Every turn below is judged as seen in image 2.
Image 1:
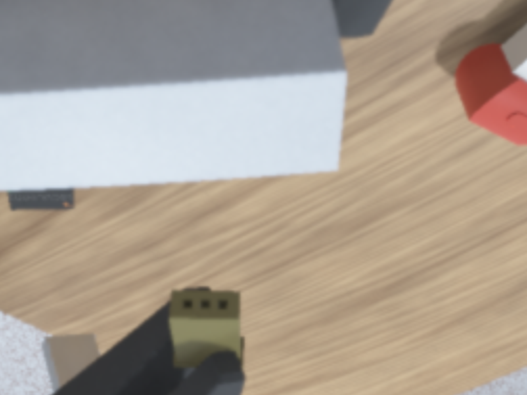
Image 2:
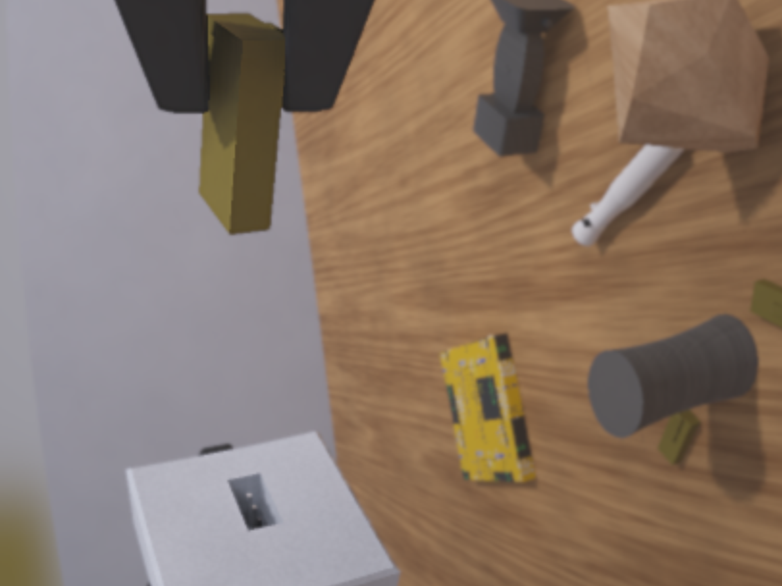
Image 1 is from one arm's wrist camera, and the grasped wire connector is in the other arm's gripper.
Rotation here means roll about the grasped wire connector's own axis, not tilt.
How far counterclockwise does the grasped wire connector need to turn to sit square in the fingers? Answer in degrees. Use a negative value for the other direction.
-21
